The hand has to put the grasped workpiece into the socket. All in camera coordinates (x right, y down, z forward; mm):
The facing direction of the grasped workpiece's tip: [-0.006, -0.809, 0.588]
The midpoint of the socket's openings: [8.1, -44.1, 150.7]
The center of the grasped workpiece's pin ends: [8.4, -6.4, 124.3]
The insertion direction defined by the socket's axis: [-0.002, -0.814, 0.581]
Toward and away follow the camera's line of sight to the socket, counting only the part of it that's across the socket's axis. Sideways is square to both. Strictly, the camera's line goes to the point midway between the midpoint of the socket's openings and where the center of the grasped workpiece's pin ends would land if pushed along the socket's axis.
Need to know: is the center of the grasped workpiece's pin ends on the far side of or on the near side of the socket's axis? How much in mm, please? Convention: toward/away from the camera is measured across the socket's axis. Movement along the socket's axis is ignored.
0.4 mm to the far side

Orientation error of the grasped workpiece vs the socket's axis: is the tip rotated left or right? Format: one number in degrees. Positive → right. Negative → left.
0

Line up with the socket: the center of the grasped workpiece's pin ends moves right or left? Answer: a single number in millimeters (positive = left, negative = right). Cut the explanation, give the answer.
+0.2

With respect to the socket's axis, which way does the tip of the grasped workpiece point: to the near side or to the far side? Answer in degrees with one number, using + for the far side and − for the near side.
0
